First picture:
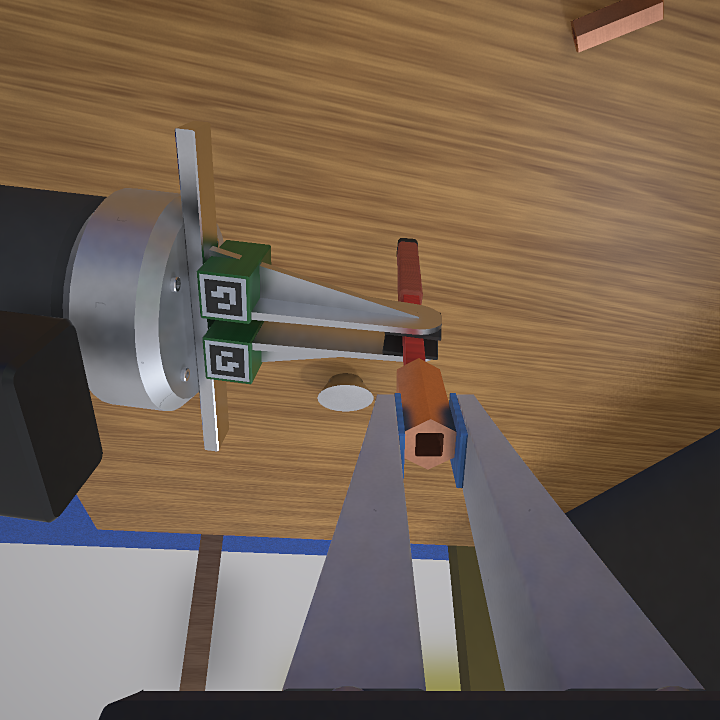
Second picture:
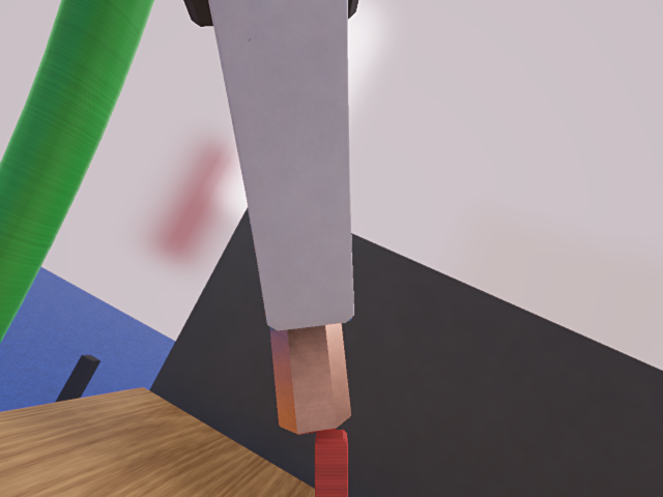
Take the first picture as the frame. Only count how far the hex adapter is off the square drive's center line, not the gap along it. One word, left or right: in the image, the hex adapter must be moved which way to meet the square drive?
left

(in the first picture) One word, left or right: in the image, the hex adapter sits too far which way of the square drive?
right

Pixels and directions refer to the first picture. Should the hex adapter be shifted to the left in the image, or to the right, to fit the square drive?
It should be shifted to the left.

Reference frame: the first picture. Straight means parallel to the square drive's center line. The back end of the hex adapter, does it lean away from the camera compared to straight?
No

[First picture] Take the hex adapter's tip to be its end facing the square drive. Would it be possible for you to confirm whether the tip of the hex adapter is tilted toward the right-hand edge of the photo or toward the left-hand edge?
It is tilted toward the left-hand edge.

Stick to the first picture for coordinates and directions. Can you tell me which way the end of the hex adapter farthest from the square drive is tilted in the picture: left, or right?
Right

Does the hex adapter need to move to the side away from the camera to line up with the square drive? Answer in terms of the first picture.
Yes

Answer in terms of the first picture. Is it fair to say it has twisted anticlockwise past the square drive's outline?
Yes

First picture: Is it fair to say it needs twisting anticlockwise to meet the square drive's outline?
No
